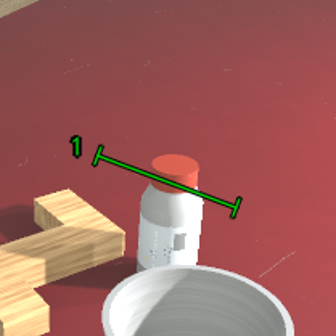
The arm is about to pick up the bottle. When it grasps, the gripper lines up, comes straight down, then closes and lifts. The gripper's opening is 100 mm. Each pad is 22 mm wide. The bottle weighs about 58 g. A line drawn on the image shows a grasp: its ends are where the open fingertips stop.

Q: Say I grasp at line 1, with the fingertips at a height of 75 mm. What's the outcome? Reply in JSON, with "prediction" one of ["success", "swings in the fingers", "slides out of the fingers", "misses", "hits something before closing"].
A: {"prediction": "success"}
